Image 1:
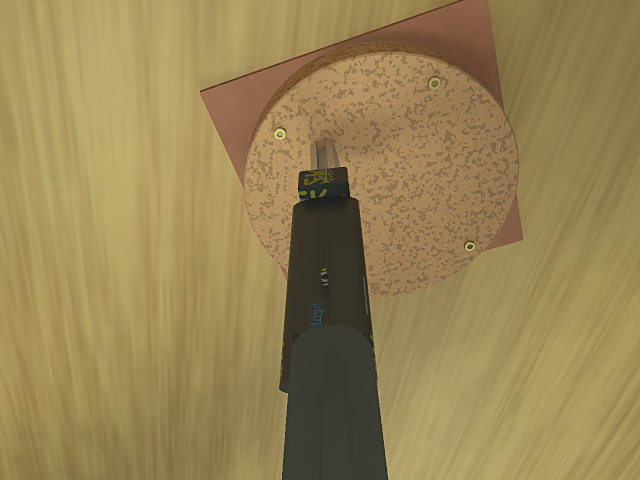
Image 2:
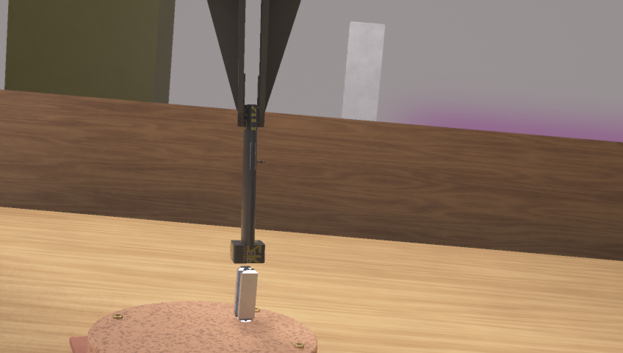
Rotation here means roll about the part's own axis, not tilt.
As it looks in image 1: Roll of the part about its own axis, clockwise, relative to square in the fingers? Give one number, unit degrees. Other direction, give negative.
-7
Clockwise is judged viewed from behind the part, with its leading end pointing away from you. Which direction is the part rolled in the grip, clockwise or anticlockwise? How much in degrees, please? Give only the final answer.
anticlockwise, 7°
